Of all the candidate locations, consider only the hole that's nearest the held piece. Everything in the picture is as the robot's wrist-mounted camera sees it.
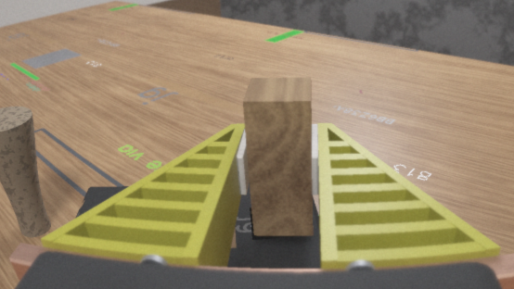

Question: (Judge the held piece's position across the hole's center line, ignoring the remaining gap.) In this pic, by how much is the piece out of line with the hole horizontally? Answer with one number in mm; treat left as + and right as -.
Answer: -2.3 mm
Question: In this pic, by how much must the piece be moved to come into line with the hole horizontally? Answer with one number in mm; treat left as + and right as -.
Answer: +2.3 mm
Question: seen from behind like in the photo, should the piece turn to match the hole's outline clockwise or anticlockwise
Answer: anticlockwise
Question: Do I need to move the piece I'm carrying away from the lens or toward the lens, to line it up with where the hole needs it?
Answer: I need to move it away from the lens.
